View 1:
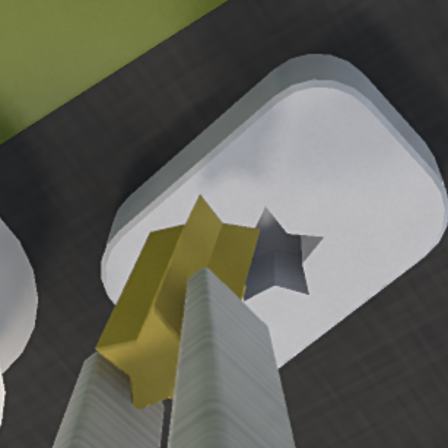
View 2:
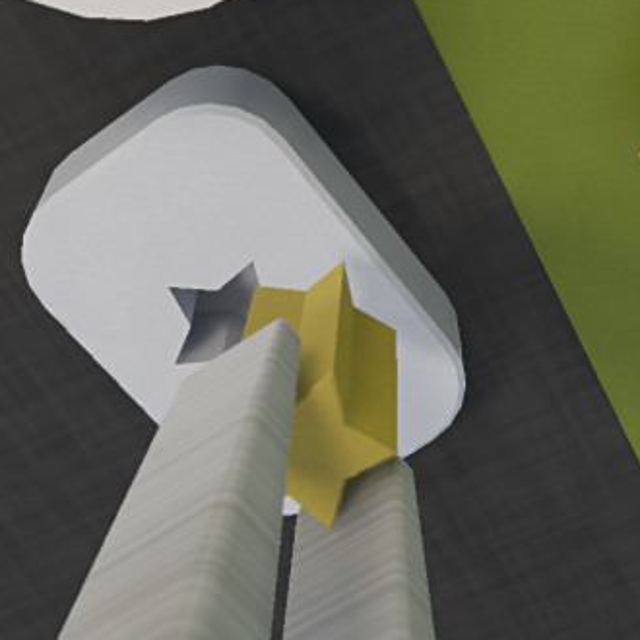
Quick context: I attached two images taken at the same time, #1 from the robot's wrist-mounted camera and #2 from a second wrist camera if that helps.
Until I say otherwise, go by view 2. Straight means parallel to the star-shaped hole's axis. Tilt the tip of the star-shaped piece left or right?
Left

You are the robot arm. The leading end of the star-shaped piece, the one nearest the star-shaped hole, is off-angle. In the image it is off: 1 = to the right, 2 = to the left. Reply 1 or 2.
1

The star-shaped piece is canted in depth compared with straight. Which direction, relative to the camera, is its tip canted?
Away from the camera

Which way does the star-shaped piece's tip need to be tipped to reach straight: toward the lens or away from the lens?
Toward the lens, by 7°.

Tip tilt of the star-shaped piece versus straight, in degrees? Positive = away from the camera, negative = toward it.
+7°

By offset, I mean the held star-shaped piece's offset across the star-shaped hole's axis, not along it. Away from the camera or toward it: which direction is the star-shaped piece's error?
Toward the camera.

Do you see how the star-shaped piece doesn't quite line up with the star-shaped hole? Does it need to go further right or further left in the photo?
It needs to go further left.

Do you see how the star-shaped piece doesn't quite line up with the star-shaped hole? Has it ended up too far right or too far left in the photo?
It's ended up too far right.
